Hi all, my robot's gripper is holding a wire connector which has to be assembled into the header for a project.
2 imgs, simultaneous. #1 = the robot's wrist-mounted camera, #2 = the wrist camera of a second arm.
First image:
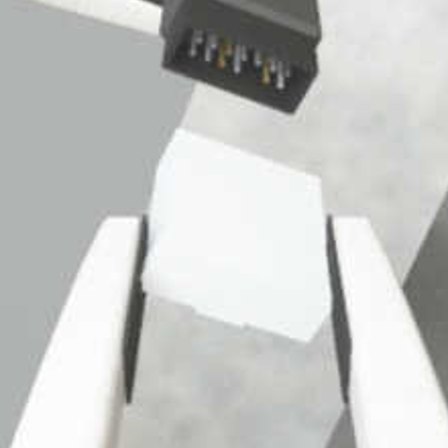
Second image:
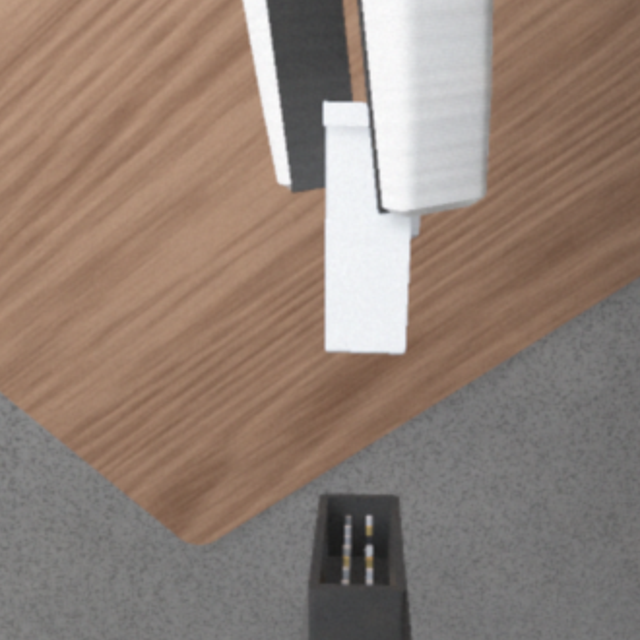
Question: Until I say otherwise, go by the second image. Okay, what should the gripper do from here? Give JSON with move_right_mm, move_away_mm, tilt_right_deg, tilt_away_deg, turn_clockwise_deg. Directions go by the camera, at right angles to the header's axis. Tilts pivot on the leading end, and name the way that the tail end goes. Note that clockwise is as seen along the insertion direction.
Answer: {"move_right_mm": -0.3, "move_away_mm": 0.0, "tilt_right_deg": 0, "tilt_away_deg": 0, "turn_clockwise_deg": 0}

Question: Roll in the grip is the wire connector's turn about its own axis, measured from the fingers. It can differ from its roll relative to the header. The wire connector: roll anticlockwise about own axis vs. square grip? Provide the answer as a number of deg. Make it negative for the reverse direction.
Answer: -24.0

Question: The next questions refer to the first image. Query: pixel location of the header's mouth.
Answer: (240, 68)

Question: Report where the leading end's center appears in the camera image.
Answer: (238, 171)

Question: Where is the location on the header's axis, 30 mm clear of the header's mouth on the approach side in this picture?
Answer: (239, 177)

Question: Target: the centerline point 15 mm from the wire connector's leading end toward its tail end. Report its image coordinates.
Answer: (237, 241)

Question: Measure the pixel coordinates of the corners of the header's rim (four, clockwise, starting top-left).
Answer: (188, 25), (311, 72), (289, 109), (168, 64)

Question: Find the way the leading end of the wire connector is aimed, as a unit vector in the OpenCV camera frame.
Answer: [0.01, -0.50, 0.87]

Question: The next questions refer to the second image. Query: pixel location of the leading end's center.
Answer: (365, 326)

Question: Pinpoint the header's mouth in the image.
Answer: (358, 536)

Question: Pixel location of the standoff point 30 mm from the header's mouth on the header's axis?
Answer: (363, 314)

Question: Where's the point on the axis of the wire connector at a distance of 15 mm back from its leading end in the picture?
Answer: (368, 196)

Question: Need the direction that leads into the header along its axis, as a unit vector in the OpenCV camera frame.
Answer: [-0.02, 0.92, 0.39]

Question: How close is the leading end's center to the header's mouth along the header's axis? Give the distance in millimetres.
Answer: 28.5 mm

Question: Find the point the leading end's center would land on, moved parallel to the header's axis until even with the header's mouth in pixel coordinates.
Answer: (360, 537)

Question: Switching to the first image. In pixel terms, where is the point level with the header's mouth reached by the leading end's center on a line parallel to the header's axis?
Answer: (239, 69)
